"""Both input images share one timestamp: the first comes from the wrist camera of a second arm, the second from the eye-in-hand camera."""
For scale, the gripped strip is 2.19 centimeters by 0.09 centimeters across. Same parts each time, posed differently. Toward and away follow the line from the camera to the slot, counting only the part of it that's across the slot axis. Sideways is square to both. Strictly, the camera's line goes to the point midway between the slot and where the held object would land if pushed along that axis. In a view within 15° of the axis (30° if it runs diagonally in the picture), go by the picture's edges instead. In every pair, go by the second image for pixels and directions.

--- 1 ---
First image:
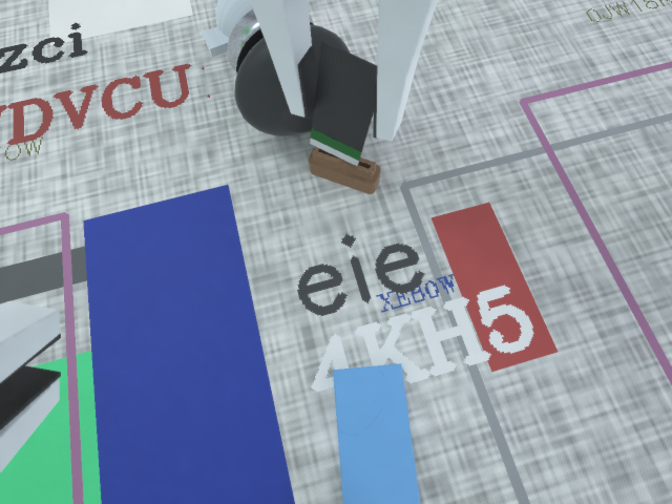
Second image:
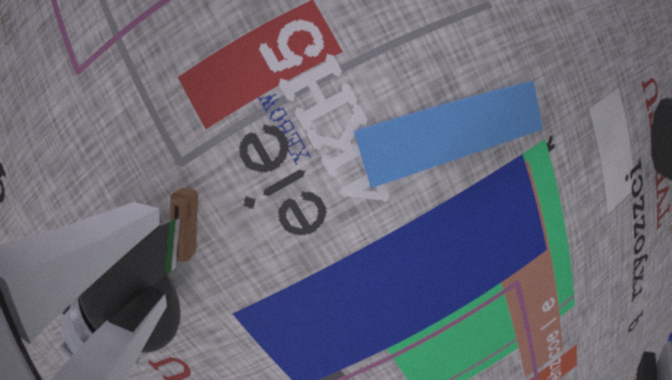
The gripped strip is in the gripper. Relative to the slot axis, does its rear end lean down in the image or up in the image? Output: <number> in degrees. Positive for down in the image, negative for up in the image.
-8

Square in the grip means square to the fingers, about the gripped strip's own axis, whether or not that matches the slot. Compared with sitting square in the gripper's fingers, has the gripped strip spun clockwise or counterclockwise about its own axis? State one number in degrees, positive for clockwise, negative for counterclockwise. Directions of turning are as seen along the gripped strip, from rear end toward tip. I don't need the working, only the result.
2

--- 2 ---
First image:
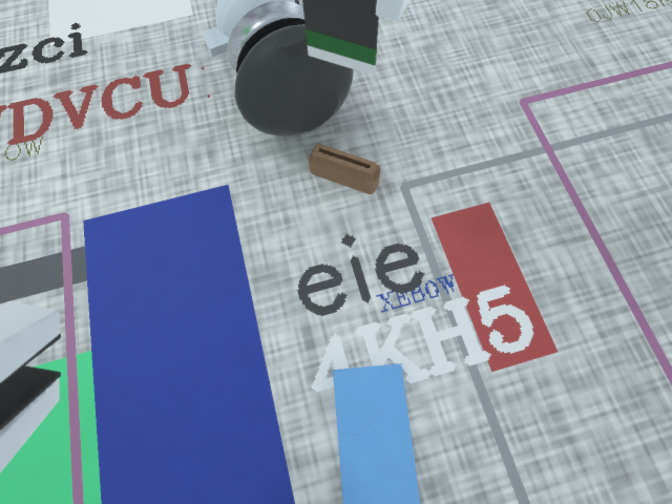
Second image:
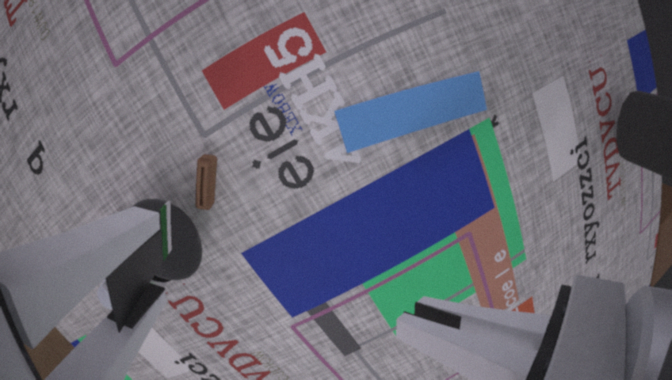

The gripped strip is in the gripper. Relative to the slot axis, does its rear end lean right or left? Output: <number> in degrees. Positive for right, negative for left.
0

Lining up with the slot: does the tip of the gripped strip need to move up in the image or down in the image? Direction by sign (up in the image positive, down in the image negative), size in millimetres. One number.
0.0

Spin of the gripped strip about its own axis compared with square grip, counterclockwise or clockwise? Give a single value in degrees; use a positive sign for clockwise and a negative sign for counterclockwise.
0

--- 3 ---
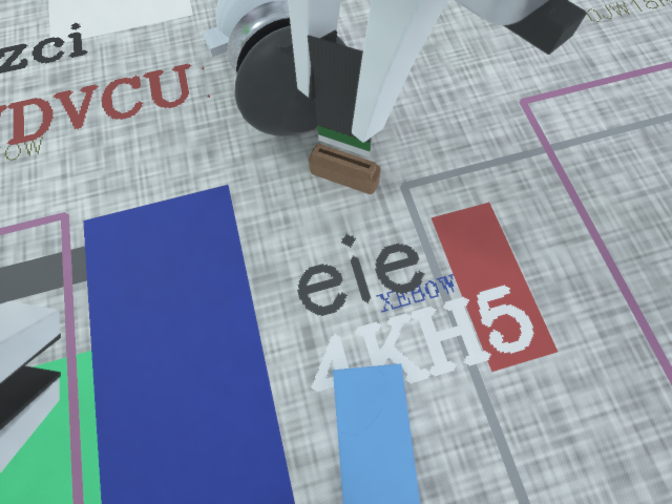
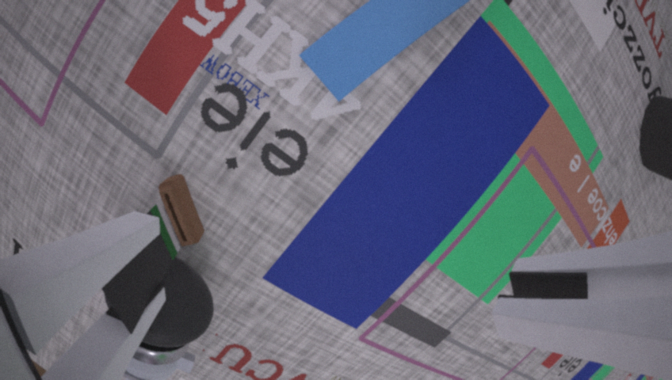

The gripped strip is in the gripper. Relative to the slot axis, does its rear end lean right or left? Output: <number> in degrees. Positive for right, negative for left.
0

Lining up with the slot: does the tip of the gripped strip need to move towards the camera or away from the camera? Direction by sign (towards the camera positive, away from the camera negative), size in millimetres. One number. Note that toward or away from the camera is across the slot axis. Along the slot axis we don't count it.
0.4

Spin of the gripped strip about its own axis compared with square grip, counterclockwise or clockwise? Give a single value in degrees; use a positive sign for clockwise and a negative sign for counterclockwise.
-23

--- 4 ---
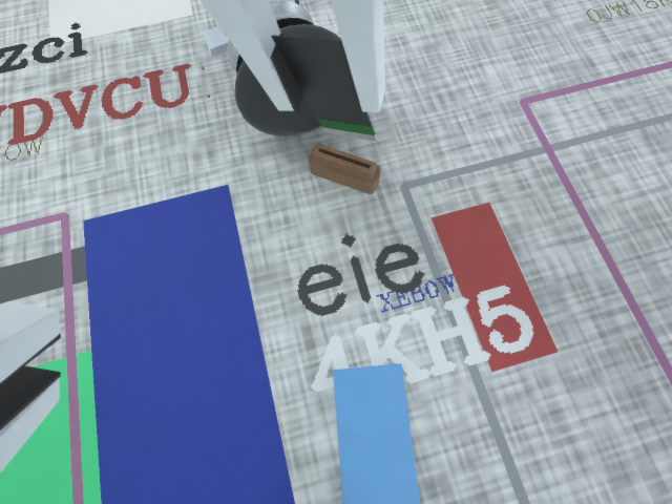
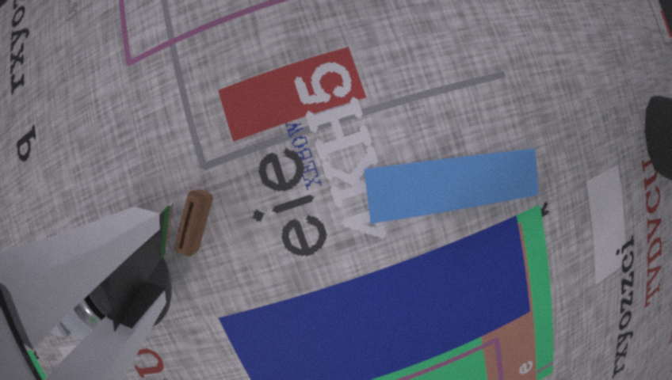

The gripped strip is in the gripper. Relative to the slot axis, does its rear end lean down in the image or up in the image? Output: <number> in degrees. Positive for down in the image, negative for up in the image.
14

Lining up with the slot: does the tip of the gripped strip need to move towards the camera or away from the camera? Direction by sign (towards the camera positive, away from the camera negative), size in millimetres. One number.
0.1

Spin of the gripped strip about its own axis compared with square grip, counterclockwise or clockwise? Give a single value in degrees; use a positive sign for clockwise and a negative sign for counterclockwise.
8
